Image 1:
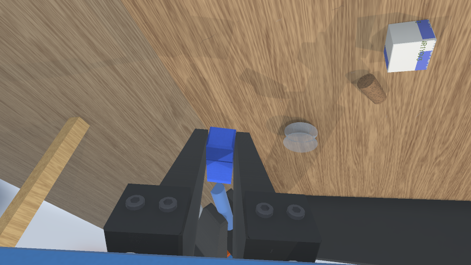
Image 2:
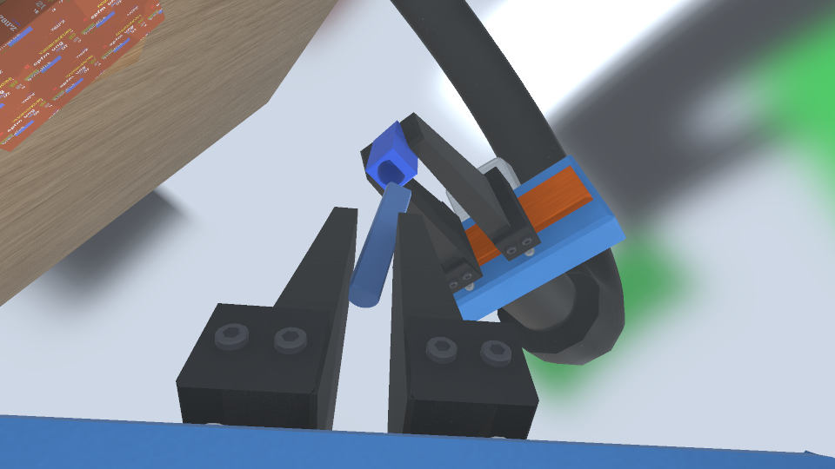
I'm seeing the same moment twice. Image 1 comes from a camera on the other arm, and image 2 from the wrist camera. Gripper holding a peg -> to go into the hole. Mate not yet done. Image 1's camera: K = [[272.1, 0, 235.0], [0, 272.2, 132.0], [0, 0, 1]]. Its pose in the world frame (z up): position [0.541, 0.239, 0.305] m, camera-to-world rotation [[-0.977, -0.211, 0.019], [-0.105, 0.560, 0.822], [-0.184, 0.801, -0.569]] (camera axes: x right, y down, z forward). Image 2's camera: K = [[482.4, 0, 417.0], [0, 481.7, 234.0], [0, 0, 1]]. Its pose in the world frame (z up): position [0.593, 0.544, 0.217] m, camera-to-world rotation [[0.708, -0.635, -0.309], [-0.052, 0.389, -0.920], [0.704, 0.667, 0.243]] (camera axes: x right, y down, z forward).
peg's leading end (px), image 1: (217, 188)
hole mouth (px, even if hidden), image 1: (220, 173)
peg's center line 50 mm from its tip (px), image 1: (229, 224)
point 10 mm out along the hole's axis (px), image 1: (220, 182)
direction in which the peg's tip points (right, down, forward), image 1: [-0.13, -0.68, -0.73]
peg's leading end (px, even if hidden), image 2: (398, 190)
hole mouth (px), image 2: (391, 173)
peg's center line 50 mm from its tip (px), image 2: (362, 296)
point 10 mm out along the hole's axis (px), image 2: (389, 185)
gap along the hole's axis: 11.7 mm
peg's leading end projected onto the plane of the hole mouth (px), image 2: (400, 176)
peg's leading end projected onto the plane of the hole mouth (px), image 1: (217, 177)
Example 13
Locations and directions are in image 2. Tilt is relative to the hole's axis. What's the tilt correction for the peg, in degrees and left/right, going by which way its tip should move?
6.7° left
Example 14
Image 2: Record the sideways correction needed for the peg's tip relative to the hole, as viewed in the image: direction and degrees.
Left, 6.7°
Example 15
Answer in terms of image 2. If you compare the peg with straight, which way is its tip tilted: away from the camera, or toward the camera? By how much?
Toward the camera, 7.7 degrees
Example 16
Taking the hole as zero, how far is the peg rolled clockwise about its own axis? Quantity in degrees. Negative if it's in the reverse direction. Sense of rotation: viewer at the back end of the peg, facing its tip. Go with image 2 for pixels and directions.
-24.4
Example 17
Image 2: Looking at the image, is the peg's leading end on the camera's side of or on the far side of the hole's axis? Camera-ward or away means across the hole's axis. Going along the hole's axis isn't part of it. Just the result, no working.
far side
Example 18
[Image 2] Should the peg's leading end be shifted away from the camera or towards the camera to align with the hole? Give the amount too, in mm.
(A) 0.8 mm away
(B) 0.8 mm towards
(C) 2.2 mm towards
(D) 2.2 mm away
B
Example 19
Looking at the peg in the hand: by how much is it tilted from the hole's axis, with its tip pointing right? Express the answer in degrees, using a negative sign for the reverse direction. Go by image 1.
-10.1
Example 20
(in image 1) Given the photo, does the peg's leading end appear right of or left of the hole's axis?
left
